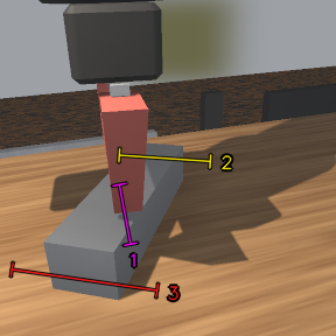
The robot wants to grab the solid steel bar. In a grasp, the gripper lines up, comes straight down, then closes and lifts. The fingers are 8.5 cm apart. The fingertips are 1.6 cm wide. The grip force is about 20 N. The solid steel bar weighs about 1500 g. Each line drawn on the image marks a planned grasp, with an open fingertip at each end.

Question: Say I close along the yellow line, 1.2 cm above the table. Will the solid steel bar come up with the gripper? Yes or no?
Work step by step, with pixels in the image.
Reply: Open fingertips: (119, 155) and (210, 161)
Way in: clear.
Between the pads: nothing. They close 0.7 cm to the side of it.
Answer: No
